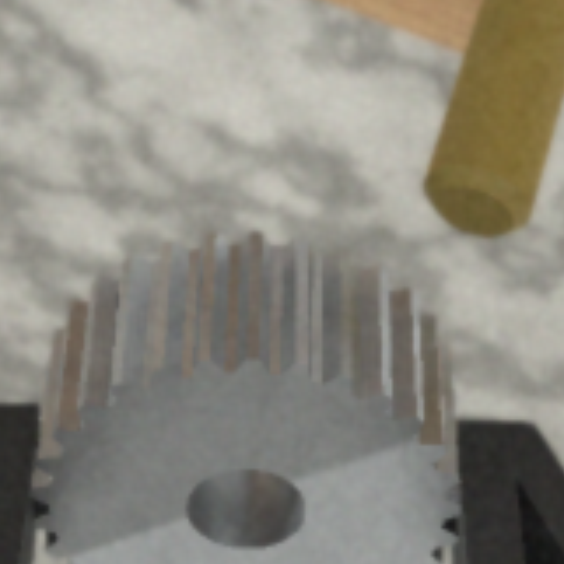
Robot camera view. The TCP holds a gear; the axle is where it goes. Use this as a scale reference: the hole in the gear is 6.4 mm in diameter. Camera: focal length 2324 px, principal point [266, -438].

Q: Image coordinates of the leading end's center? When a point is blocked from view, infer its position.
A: [250, 378]
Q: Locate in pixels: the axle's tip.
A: [473, 212]
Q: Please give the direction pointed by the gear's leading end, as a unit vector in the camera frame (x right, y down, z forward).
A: [0.02, -0.50, 0.87]
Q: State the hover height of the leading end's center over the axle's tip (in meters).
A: 0.006 m
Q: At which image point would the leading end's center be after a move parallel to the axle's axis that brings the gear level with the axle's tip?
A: [284, 282]
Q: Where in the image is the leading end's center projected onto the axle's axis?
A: [442, 314]
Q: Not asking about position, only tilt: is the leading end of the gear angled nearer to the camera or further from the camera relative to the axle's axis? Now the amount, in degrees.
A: Further, 15.5 degrees
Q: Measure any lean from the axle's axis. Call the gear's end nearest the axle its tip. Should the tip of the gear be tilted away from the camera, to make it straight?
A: No
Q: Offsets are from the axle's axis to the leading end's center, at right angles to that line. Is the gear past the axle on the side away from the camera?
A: Yes
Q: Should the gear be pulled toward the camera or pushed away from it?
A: pulled
